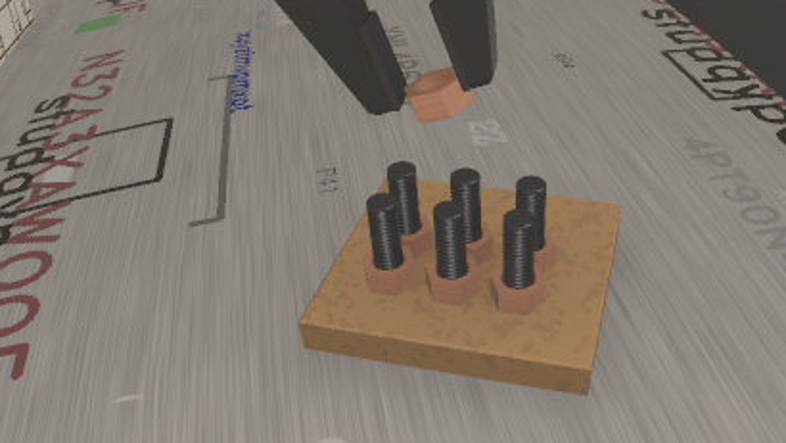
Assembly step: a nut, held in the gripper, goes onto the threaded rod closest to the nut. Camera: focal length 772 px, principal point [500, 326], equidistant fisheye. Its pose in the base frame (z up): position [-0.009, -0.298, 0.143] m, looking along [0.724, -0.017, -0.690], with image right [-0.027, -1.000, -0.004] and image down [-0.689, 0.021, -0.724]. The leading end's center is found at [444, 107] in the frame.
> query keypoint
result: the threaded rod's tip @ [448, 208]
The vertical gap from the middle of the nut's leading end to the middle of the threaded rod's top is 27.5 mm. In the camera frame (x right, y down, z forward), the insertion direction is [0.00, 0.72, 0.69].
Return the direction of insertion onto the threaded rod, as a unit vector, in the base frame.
[0.00, 0.00, -1.00]
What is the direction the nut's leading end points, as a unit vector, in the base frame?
[-0.06, -0.31, -0.95]
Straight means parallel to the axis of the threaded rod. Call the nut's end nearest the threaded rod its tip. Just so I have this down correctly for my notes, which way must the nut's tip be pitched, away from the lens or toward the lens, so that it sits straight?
Away
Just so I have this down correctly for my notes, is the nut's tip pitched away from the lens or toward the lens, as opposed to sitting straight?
Toward
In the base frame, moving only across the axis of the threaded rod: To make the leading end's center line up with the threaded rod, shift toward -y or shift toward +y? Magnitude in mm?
+y, 0.1 mm
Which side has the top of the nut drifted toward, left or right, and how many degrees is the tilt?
Left, 18°
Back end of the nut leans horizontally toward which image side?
Left
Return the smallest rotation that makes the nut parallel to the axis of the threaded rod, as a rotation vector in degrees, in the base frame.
[18, -3, 0]
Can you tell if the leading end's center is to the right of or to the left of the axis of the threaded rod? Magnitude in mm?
right, 0.1 mm
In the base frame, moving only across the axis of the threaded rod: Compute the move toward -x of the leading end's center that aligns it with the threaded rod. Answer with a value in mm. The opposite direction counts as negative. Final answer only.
-0.1
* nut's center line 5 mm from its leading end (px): [436, 88]
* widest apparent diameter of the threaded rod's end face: 32 px
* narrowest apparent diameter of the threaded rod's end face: 18 px
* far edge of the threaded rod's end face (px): [448, 199]
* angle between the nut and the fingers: 0°
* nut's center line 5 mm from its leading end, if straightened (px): [443, 87]
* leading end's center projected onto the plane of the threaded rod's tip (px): [449, 209]
